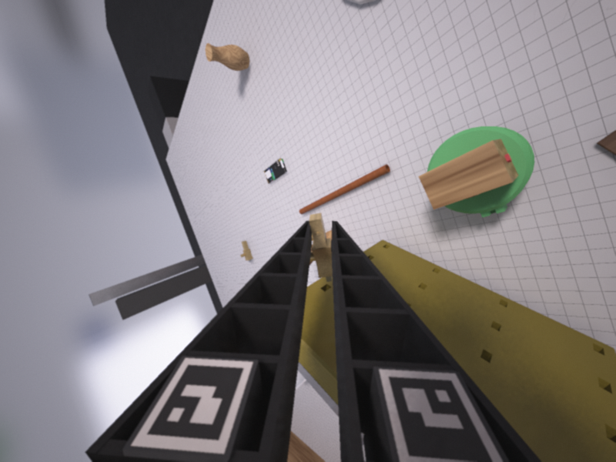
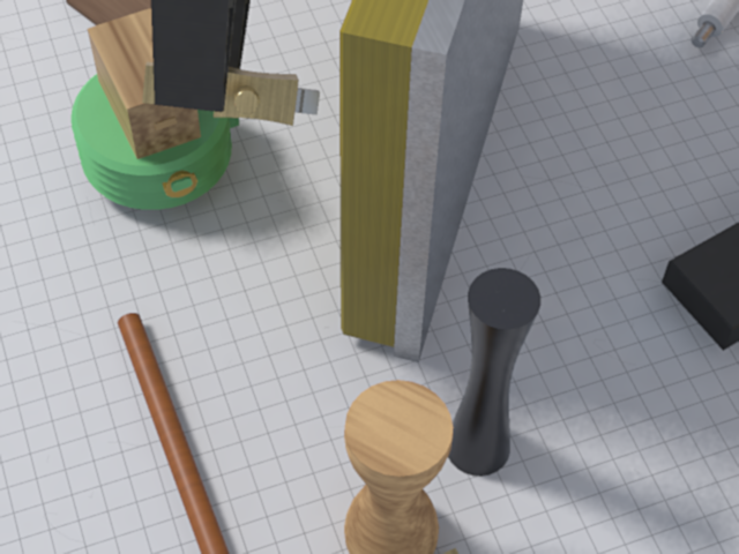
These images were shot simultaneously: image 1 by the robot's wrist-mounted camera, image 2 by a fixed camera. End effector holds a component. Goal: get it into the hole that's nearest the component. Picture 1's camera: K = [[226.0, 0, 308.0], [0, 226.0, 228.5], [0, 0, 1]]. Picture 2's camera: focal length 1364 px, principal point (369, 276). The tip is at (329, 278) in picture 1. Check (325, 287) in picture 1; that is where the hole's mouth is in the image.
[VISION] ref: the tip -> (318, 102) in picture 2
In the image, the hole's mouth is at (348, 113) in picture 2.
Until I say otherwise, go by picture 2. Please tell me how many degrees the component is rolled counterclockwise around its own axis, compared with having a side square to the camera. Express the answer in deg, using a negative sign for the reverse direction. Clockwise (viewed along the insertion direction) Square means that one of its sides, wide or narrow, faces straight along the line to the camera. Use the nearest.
-8
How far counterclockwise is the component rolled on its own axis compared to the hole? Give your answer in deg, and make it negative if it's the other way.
+42
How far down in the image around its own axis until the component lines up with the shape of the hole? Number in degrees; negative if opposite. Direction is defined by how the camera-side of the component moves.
+42
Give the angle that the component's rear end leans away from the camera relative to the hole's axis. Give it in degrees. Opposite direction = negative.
-17
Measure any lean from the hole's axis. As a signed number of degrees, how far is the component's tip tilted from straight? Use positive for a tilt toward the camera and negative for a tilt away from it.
-17°
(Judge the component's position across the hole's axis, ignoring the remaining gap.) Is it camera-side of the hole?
No.
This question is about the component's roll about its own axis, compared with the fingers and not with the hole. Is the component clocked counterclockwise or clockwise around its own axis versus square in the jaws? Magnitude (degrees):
0 degrees
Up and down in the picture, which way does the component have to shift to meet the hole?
Down
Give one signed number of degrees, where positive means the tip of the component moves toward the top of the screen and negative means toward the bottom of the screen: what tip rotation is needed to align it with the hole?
-6
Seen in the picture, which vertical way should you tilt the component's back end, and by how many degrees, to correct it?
Up, 6°
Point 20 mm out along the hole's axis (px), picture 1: (329, 264)
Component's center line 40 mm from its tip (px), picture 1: (317, 225)
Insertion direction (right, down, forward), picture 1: [-0.08, 0.88, 0.48]
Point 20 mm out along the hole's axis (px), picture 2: (276, 97)
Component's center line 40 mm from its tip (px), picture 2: (166, 84)
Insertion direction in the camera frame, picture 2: [0.96, 0.23, -0.14]
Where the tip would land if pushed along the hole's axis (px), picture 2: (350, 109)
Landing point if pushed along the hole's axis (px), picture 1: (327, 288)
